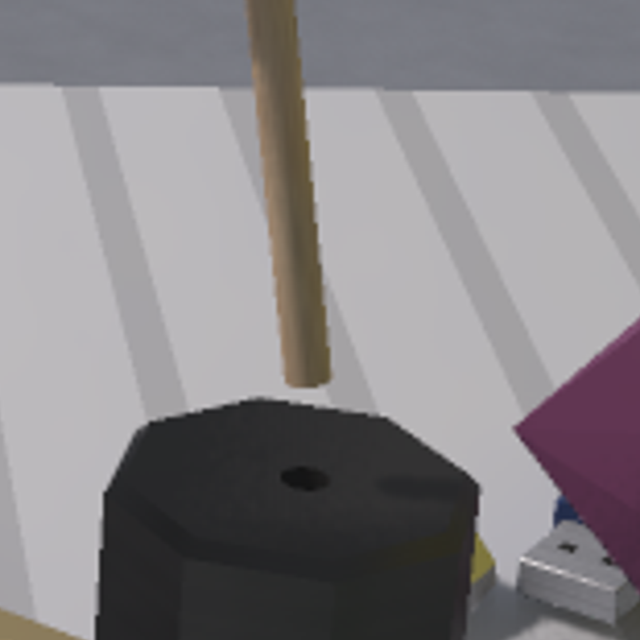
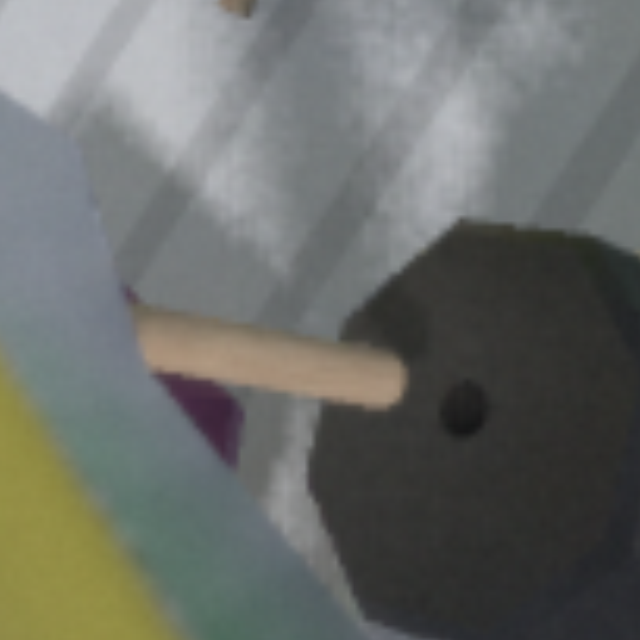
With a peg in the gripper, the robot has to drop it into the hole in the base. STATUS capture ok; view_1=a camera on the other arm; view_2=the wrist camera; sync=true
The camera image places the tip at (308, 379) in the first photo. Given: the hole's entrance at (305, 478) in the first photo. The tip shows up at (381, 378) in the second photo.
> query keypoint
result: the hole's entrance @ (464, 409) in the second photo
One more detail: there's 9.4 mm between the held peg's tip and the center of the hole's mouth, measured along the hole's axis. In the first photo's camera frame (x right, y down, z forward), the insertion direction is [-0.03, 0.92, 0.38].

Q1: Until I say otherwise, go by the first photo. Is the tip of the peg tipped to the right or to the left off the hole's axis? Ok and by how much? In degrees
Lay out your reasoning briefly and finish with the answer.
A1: Tip at (308, 379)
30 mm back along its center line: (273, 41)
If it were straight, that would be at (336, 48)
The difference has a component of 63.1 px to the left
At about 12.31 px/mm, that's 63.1 / 12.31 = 5.1 mm
Its back end leans asin(5.1 / 30) = 10° that way, so its tip points to the right
Answer: Right, 10°
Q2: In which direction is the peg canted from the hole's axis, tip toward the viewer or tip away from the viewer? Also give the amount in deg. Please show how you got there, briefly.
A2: If it were straight, the peg would be seen about 64° from end-on
It's seen about 68° from end-on
Its back end leans 68 - 64 = 4° away from the viewer, so its tip points toward the viewer
Answer: Toward, 4°
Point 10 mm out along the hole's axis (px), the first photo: (314, 373)
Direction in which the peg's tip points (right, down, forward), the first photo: [0.13, 0.95, 0.30]
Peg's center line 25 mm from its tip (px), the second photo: (147, 336)
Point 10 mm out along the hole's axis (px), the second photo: (372, 372)
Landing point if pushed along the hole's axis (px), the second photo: (467, 414)
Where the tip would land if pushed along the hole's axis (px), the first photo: (299, 478)
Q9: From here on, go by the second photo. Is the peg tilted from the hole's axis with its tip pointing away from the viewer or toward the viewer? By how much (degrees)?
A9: Away, 7°
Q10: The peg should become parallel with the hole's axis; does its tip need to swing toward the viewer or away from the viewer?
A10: Toward
